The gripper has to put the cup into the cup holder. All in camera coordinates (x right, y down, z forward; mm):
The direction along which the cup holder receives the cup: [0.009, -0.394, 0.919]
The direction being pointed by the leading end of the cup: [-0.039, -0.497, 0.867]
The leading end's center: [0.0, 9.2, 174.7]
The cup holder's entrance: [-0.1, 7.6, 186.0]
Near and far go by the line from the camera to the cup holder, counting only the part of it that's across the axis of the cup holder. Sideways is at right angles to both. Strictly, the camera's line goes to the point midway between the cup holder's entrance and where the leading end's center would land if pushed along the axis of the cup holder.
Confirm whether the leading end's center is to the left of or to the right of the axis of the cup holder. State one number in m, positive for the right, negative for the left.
0.000
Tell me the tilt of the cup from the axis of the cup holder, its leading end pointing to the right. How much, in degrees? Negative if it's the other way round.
-3
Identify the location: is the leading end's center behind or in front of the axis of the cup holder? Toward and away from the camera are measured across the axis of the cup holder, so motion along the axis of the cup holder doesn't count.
In front
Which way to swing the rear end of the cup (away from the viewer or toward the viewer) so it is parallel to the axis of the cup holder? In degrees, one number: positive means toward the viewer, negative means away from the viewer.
7
